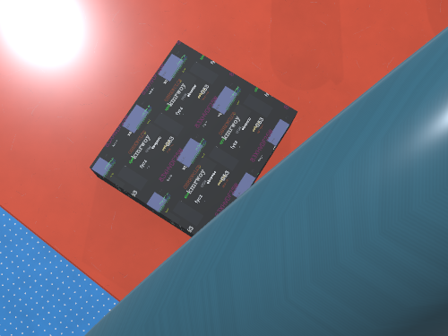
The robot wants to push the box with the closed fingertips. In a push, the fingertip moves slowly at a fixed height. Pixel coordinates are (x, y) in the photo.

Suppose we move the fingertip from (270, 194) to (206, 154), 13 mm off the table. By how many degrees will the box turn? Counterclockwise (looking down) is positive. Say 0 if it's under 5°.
0
